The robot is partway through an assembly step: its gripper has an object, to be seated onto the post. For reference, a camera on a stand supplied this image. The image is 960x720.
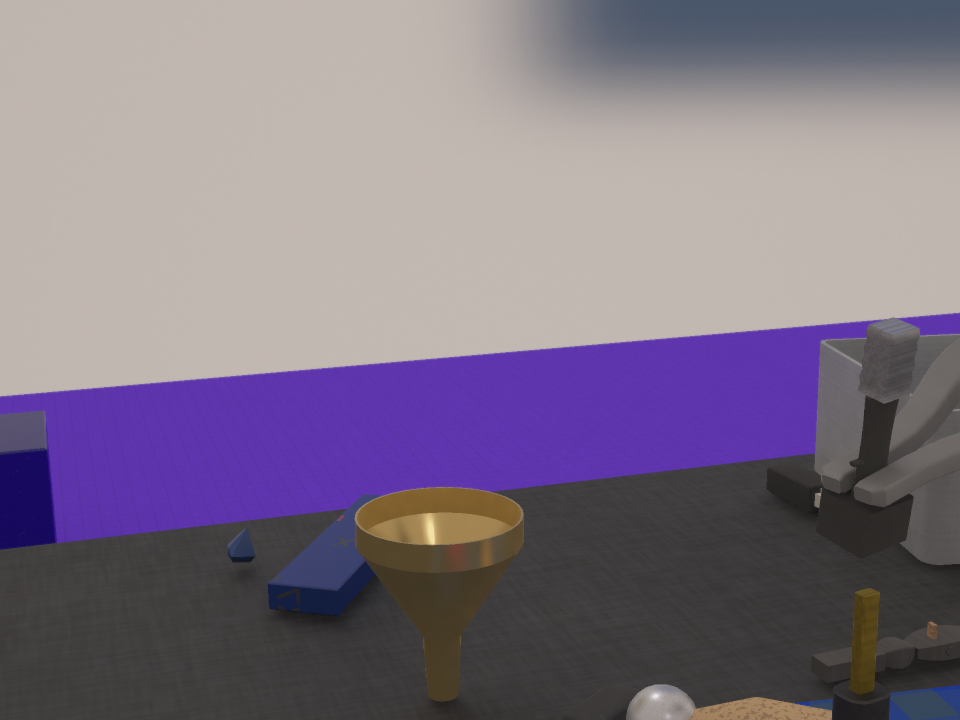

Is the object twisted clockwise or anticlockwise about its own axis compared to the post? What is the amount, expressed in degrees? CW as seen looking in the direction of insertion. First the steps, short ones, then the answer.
Across its lower end, its midline runs from x=837, y=522 to x=884, y=550
Matched to the post, that would run from x=839, y=521 to x=883, y=550
So it's rolled about 4° anticlockwise
Answer: anticlockwise, 4°

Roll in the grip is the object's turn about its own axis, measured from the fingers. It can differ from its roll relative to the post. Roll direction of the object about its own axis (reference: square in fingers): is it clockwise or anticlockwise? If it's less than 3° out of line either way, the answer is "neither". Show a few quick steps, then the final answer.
Across its lower end, its midline runs from x=837, y=522 to x=884, y=550
Square in the fingers, that would run from x=837, y=522 to x=885, y=550
So it's rolled about 1° clockwise
Answer: neither

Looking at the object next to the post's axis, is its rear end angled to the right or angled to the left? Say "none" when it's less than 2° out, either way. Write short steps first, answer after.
Lower end at x=860, y=535
50 mm back along its center line: x=890, y=350
If it were straight, that would be at x=871, y=336
The difference has a component of 19.3 px to the right
At about 4.46 px/mm, that's 19.3 / 4.46 = 4.3 mm
Its rear end leans asin(4.3 / 50) = 5° that way, so its lower end points to the left
Answer: right

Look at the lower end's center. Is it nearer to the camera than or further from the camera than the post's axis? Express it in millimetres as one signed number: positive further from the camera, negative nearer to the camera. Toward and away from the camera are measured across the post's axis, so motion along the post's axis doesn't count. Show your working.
Lower end at x=860, y=535, post at x=867, y=592
Gap along the axis ≈ 15.6 mm
Pushed straight on, it lands at x=857, y=595
Its miss has a component of 3.5 px nearer to the camera
Scale that way ≈ 1.56 px/mm
Offset = 3.5 / 1.56 = 2.2 mm
Answer: -2.2

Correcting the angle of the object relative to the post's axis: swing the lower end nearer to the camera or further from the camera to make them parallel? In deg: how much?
nearer, 10°

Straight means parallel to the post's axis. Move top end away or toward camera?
away
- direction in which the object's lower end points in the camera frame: [-0.02, 0.91, 0.42]
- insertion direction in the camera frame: [0.01, 0.97, 0.23]
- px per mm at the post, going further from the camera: 1.6
